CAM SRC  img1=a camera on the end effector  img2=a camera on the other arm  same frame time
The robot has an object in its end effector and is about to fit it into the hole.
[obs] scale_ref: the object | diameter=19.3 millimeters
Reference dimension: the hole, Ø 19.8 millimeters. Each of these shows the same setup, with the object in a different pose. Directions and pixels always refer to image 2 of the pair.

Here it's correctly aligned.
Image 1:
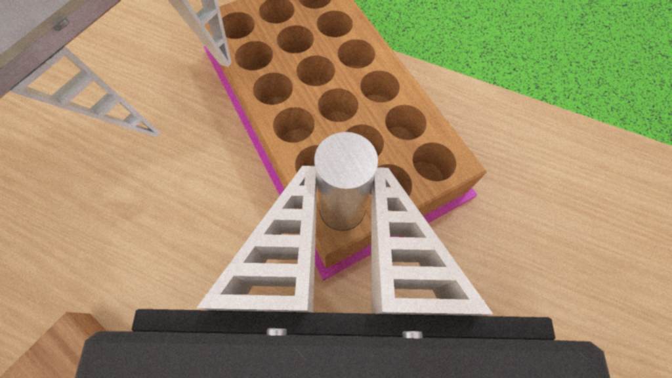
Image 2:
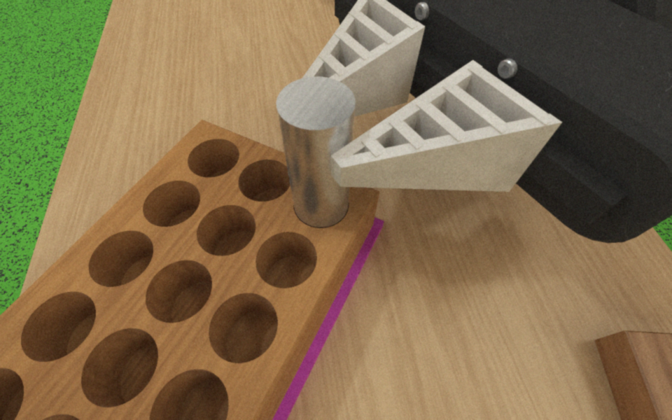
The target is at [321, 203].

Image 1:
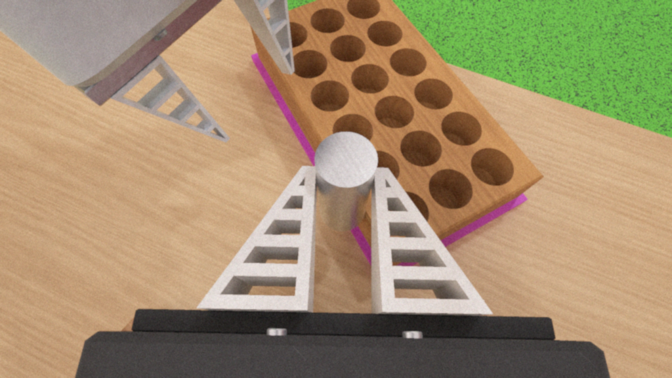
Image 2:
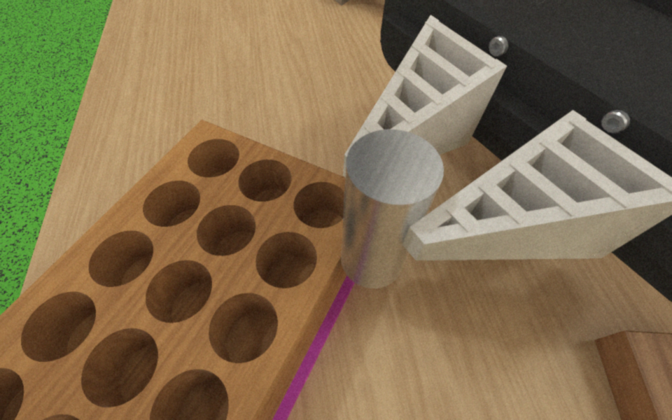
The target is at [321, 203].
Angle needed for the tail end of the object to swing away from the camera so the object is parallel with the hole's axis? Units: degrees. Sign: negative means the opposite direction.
0
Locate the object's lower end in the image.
[371, 258]
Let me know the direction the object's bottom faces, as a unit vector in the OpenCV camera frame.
[-0.01, 0.53, 0.84]

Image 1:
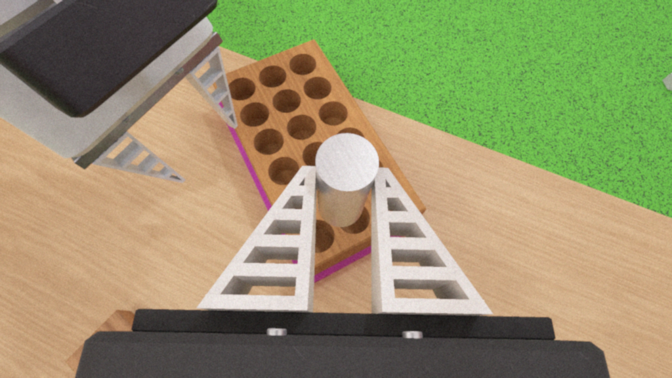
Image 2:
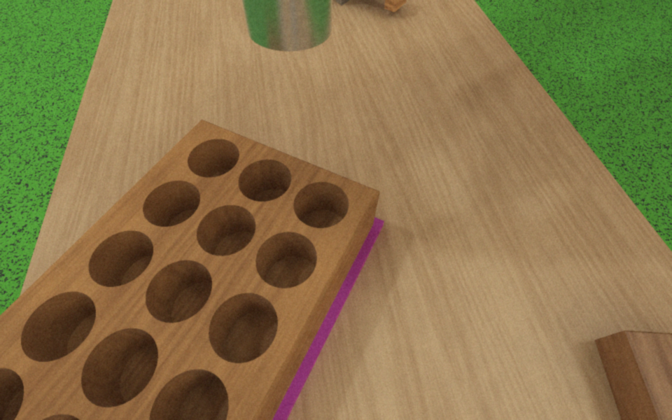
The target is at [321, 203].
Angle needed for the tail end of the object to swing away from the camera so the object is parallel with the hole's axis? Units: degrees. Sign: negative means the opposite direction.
-3
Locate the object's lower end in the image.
[290, 28]
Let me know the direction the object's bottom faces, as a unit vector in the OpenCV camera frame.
[-0.03, 0.57, 0.82]

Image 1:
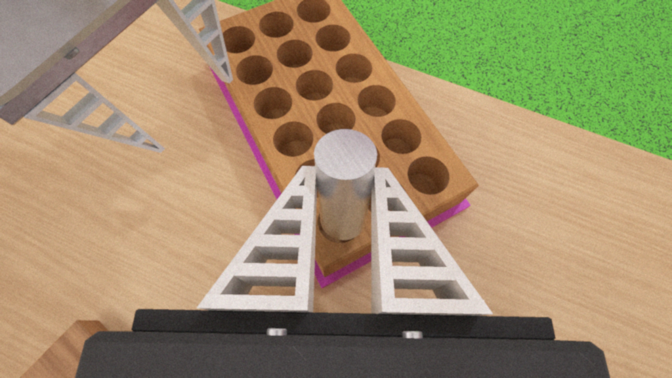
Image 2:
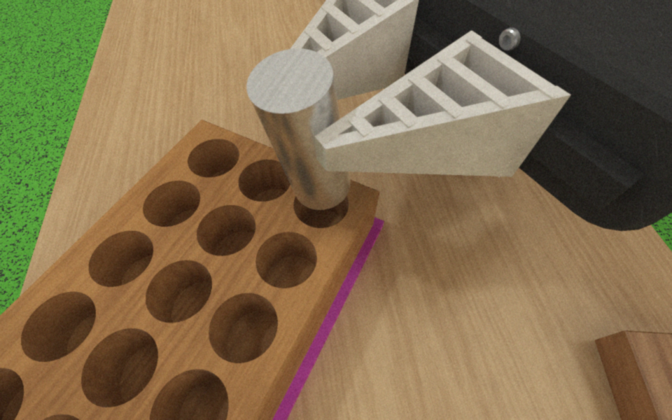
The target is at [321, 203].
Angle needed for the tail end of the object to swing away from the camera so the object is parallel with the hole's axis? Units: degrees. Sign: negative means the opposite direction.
6
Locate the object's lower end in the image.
[322, 184]
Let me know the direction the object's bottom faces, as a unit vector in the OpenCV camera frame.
[0.12, 0.44, 0.89]

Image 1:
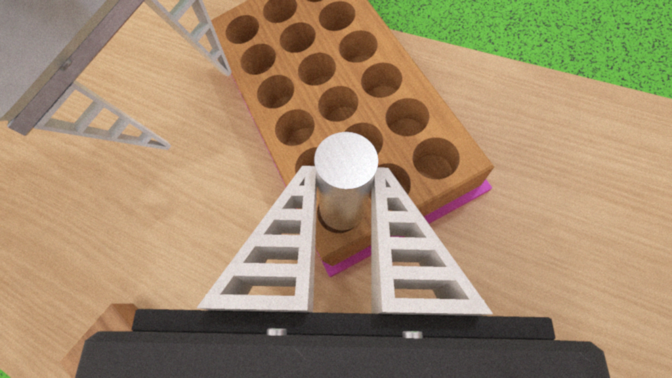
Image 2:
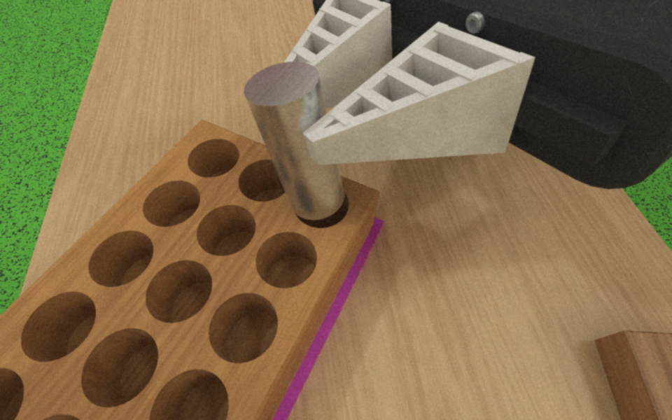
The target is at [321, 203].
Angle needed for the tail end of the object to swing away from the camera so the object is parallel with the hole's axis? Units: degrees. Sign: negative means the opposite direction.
-6
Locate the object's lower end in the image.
[317, 197]
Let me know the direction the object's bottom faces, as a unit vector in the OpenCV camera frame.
[0.16, 0.61, 0.78]

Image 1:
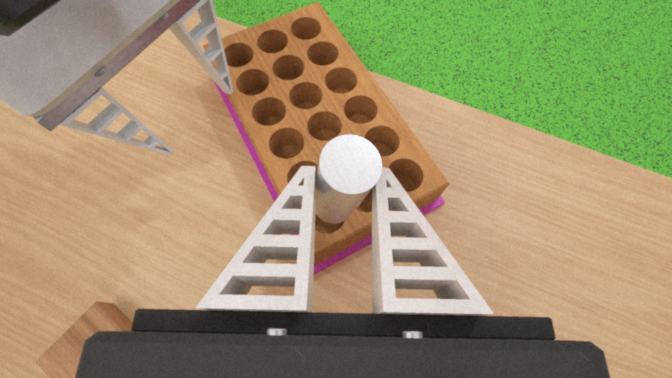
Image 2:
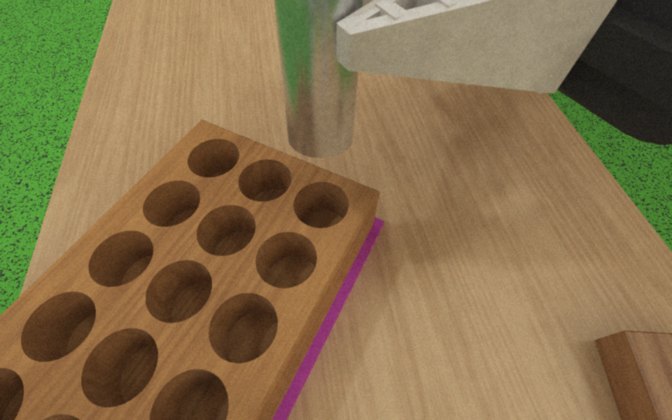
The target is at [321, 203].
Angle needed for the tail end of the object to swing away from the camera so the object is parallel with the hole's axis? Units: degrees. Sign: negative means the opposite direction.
-8
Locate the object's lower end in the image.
[320, 136]
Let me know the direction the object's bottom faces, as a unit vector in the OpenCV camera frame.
[-0.02, 0.65, 0.76]
